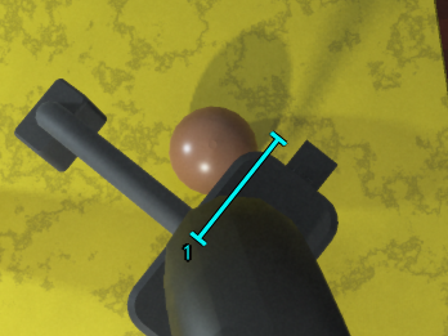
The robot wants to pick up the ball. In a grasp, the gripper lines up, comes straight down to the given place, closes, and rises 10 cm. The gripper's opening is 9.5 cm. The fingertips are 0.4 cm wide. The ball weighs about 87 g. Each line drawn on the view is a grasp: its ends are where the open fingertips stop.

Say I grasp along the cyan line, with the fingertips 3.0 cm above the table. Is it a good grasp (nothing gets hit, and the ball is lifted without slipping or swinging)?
No
